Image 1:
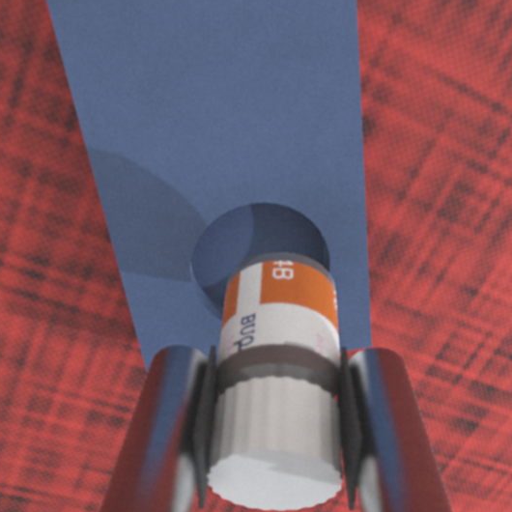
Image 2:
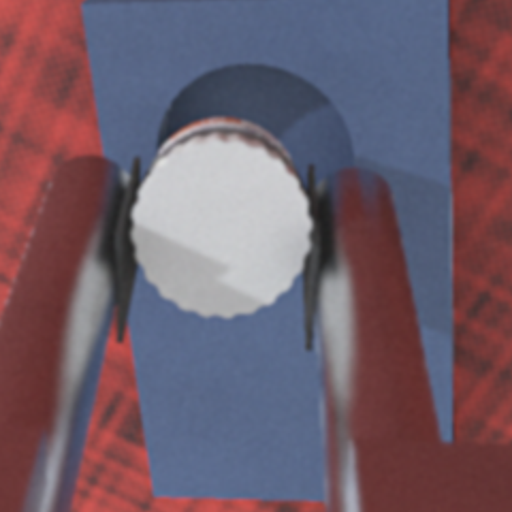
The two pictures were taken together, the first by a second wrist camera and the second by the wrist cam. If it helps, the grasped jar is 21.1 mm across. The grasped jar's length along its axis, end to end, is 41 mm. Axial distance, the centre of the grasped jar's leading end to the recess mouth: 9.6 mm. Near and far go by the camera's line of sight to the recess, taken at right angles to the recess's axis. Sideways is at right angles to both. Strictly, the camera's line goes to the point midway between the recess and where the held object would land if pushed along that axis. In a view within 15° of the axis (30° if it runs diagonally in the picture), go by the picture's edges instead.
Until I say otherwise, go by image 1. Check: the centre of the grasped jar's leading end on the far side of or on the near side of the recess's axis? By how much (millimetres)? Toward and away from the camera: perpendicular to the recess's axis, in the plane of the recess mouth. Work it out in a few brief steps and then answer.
Image 1: leading end at [281, 284], recess at [261, 269]
Image 2: leading end at [223, 191], recess at [254, 159]
Let g be the gap along the axis, d the offset away from image 1's camera, and s the offset to the right in image 1
s ≈ 3.2 mm
In image 1 it looks 3.7 mm out along the axis: 0.44 g + 0.9 d - 0.03 s = 3.7
In image 2 it looks 5.8 mm out along the axis: 0.42 g - 0.78 d + 0.46 s = 5.8
Solving: g = 9.5 mm, d = -0.4 mm
=> 0.4 mm to the near side
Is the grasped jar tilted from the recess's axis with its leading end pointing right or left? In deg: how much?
13° right
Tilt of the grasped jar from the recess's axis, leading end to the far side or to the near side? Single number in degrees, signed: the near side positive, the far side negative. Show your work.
If it were straight, the grasped jar would be seen about 28° from end-on
It's seen about 46° from end-on
Its tail end leans 46 - 28 = 18° to the far side, so its leading end points to the near side
=> 18
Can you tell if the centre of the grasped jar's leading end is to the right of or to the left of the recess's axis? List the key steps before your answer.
Leading end at [281, 284], recess at [261, 269]
Gap along the axis ≈ 9.6 mm
Pushed straight in, it lands at [275, 264]
Its miss has a component of 15.0 px right
Scale that way ≈ 4.72 px/mm
Offset = 15.0 / 4.72 = 3.2 mm
=> right
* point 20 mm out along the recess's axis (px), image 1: [272, 316]
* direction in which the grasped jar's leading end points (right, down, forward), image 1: [0.03, -0.72, 0.69]
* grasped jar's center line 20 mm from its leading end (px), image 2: [223, 207]
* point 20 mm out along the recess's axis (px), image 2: [232, 217]
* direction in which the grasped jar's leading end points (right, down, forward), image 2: [-0.05, -0.17, 0.98]
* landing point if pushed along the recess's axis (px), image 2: [234, 164]
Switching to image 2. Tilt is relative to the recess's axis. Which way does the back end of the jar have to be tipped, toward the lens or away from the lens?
Away from the lens
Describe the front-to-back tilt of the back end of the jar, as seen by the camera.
Leaning toward the camera
